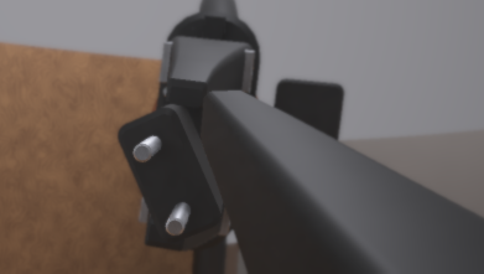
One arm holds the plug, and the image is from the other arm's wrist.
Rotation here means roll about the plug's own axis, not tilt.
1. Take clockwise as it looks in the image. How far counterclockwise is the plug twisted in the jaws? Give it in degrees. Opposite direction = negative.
31.8
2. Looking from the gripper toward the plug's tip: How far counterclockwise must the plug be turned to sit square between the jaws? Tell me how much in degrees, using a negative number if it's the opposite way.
31.8
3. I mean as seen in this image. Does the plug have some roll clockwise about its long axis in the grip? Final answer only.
no
